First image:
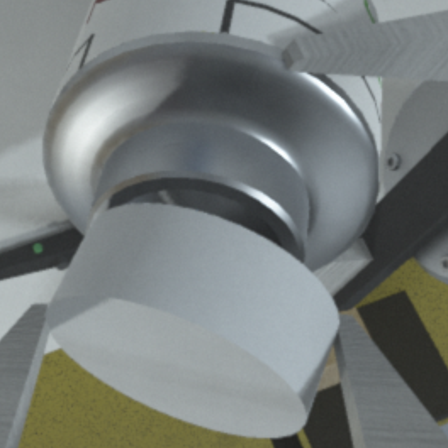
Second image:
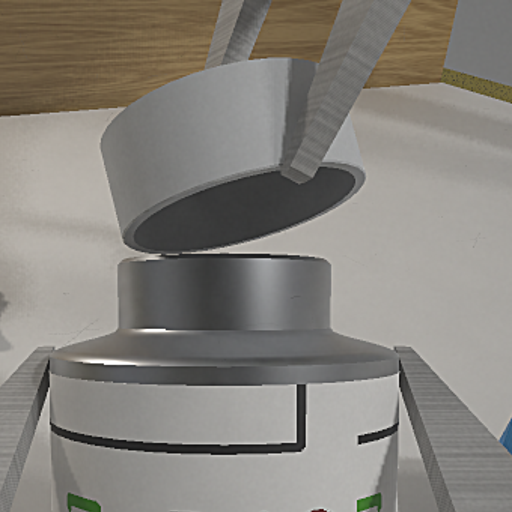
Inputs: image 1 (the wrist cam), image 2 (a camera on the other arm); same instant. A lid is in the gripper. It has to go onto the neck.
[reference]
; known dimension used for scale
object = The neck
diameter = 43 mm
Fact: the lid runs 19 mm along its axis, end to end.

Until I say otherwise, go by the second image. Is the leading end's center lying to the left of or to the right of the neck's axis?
right

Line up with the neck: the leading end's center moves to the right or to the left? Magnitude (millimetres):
4.0 mm left

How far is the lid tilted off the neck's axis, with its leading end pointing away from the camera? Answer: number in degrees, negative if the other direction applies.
-8.2

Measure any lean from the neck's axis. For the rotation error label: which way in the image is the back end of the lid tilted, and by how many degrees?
Left, 14.1°

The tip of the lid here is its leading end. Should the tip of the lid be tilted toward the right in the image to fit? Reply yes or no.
no

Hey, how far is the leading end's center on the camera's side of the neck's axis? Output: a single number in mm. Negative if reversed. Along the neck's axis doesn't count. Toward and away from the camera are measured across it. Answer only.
3.2

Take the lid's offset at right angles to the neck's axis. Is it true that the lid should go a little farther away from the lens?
Yes
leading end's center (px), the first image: (210, 286)
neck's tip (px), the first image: (193, 254)
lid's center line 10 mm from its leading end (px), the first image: (190, 331)
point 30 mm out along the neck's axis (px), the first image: (167, 385)
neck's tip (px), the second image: (224, 261)
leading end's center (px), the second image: (244, 214)
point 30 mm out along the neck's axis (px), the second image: (224, 110)
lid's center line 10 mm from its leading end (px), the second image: (232, 166)
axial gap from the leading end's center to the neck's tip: 9.1 mm
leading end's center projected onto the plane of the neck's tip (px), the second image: (244, 260)
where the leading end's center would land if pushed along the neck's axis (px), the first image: (216, 249)

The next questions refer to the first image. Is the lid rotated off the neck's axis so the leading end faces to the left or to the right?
right

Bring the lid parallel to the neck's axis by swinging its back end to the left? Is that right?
no
